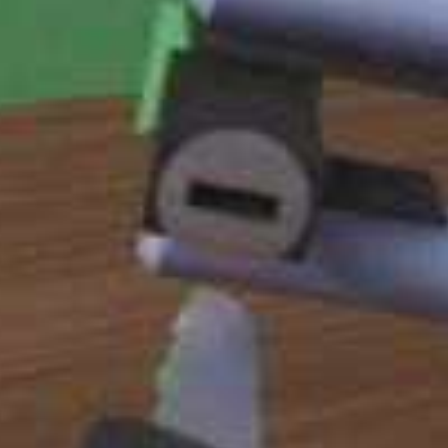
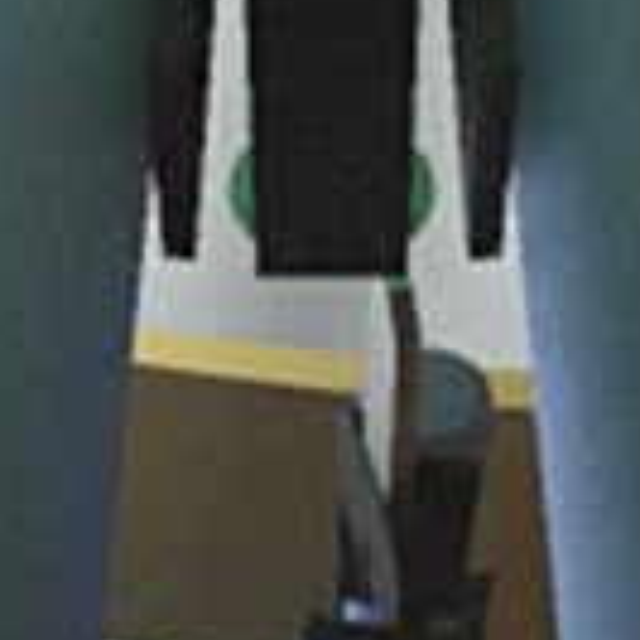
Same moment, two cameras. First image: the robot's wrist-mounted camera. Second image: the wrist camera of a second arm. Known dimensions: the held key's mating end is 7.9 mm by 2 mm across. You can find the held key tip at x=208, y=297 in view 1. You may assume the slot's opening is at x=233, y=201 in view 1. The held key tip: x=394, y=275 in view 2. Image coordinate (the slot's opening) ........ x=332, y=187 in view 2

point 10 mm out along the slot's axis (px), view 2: x=332, y=275
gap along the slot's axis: 11.8 mm
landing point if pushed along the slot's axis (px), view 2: x=398, y=172
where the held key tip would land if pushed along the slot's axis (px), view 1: x=209, y=243

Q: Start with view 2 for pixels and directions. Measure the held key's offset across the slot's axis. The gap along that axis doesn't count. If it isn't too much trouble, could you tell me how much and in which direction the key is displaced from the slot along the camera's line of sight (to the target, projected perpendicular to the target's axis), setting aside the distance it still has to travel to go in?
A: 1.4 mm away from the camera

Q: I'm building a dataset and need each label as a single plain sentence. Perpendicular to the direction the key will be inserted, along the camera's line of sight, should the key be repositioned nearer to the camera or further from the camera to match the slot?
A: It should be repositioned nearer to the camera.

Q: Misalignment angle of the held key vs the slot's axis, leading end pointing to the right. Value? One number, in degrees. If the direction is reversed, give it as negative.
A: 0

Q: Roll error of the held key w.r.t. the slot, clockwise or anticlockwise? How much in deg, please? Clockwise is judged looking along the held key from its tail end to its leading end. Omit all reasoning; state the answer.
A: 14° clockwise

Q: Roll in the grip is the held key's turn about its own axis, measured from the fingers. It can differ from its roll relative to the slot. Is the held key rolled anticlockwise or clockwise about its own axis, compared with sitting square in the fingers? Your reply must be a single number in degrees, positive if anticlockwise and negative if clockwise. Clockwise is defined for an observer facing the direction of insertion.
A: -25
